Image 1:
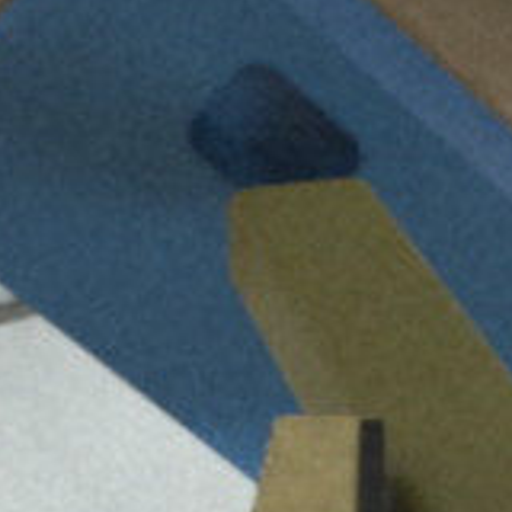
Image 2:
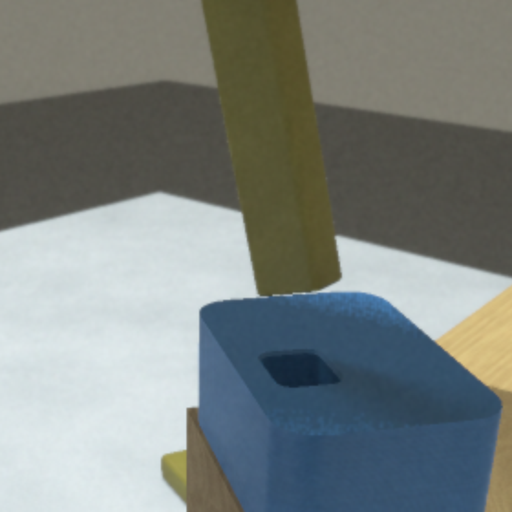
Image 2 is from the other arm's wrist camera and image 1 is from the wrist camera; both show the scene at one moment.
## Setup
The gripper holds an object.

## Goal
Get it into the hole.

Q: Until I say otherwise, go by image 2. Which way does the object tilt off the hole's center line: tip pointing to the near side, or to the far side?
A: near side

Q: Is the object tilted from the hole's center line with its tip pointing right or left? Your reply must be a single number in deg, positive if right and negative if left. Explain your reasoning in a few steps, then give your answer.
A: Tip at [300, 288]
50 mm back along its center line: [253, 27]
If it were straight, that would be at [314, 21]
The difference has a component of 62.1 px left
At about 5.42 px/mm, that's 62.1 / 5.42 = 11.5 mm
Its back end leans asin(11.5 / 50) = 13° that way, so its tip points right
Answer: 13

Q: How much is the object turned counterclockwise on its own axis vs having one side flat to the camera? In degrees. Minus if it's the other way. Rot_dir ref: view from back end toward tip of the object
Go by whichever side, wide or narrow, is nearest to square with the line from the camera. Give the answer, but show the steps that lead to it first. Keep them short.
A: Across its tip, its midline runs from [270, 291] to [330, 285]
Square to the camera, that would run from [265, 295] to [334, 281]
So it's rolled about 32° clockwise
Answer: -32

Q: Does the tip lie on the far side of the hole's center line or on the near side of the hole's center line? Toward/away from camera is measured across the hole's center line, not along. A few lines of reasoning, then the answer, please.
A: Image 2: tip at [300, 288], hole at [300, 367]
Image 1: tip at [299, 231], hole at [274, 147]
Let g be the gap along the axis, d the offset away from image 2's camera, and s the offset to the right in image 2
s ≈ -0.9 mm
In image 2 it looks 16.0 mm out along the axis: 0.92 g + 0.39 d = 16.0
In image 1 it looks 4.0 mm across the axis (right is positive): 0.62 d - 0.78 s = 4.0
Solving: g = 15.1 mm, d = 5.3 mm
Answer: far side

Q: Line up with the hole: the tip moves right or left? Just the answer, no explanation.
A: right

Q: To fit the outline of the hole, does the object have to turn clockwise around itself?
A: yes

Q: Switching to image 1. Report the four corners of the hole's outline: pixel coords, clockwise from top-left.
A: [253, 53], [372, 155], [294, 238], [176, 139]

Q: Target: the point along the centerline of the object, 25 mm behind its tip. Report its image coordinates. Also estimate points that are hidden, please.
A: [361, 327]

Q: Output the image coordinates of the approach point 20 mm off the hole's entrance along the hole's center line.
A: [264, 210]

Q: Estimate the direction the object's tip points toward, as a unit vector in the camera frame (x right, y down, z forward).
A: [-0.28, -0.45, 0.85]

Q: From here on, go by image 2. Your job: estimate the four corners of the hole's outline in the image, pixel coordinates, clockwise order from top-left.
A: [257, 354], [316, 349], [344, 381], [282, 387]

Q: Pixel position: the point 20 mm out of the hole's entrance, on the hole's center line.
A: [305, 273]

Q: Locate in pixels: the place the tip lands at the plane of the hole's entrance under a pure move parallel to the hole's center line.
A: [296, 357]

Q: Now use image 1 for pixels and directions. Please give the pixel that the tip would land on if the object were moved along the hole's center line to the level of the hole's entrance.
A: [304, 183]
